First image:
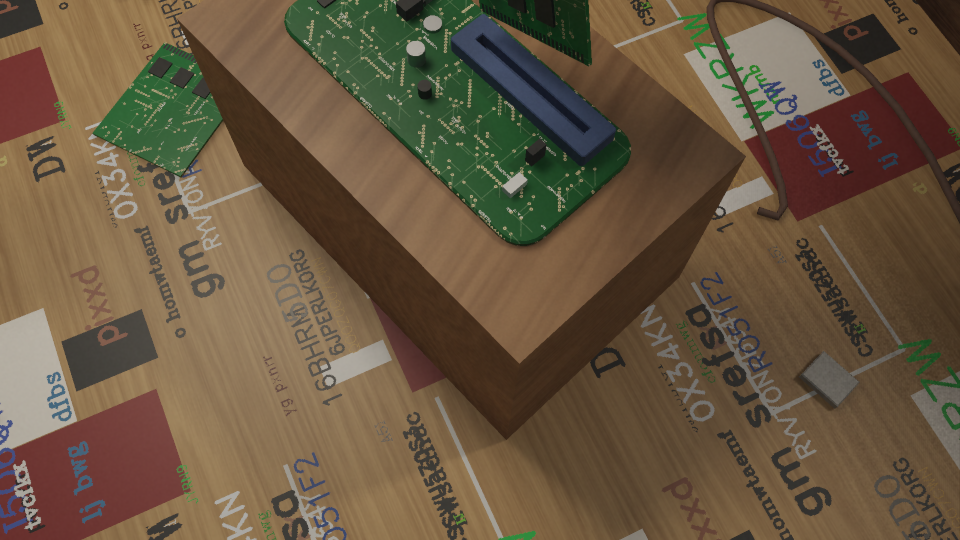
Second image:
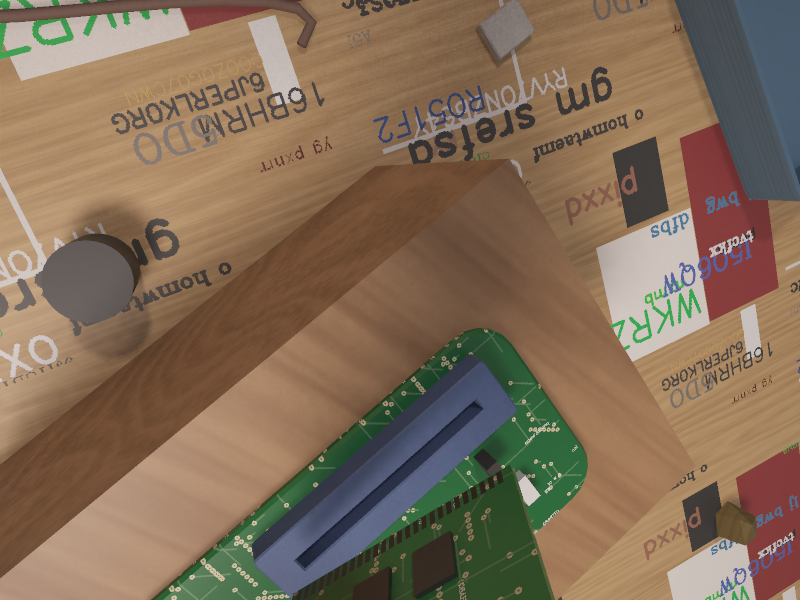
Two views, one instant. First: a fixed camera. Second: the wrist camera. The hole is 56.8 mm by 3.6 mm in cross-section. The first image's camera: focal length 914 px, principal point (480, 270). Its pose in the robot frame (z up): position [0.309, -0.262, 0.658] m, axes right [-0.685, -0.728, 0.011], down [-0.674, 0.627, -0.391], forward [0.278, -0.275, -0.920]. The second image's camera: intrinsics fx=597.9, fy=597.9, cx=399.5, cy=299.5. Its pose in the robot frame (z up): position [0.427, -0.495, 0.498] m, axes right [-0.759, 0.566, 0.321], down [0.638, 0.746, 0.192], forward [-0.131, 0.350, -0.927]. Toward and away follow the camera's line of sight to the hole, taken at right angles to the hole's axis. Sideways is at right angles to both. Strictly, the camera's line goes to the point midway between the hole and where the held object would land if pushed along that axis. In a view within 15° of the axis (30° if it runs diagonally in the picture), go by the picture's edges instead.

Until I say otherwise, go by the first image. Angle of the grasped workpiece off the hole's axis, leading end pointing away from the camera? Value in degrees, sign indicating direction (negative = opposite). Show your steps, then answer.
If it were straight, the grasped workpiece would be seen about 38° from end-on
It's seen about 55° from end-on
Its tail end leans 55 - 38 = 17° farther from the camera, so its leading end points closer to the camera
Answer: -17
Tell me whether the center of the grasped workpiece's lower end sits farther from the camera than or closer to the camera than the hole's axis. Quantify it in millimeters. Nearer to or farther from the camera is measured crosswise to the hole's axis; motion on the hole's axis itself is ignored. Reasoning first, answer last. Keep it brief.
The first image: leading end at (533, 36), hole at (531, 82)
The second image: leading end at (399, 533), hole at (392, 482)
Let g be the gap along the axis, d the offset away from the first image's camera, and s the offset to the right in the first image
s ≈ -1.1 mm
In the first image it looks 15.8 mm out along the axis: 0.57 g + 0.82 d = 15.8
In the second image it looks 9.0 mm out along the axis: 0.55 g - 0.56 d - 0.62 s = 9.0
Solving: g = 20.3 mm, d = 5.1 mm
Answer: 5.1 mm farther
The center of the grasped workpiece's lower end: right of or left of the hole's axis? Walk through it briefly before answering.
Leading end at (533, 36), hole at (531, 82)
Gap along the axis ≈ 20.4 mm
Pushed straight in, it lands at (530, 70)
Its miss has a component of 2.9 px left
Scale that way ≈ 2.69 px/mm
Offset = 2.9 / 2.69 = 1.1 mm
Answer: Left
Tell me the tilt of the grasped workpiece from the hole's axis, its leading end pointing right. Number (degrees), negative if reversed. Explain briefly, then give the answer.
Leading end at (533, 36)
10 mm back along its center line: (530, 12)
If it were straight, that would be at (535, 18)
The difference has a component of 5.3 px left
At about 2.91 px/mm, that's 5.3 / 2.91 = 1.8 mm
Its tail end leans asin(1.8 / 10) = 10° that way, so its leading end points right
Answer: +10
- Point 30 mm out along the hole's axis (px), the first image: (537, 31)
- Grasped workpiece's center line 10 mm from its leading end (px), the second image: (399, 569)
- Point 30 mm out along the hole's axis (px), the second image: (440, 556)
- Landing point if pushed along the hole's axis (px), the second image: (372, 485)
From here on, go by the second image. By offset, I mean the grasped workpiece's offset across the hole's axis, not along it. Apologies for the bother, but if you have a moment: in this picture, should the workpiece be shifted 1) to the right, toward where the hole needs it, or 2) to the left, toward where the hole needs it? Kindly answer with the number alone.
1
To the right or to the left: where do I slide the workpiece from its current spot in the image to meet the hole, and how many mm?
To the right, 4.6 mm
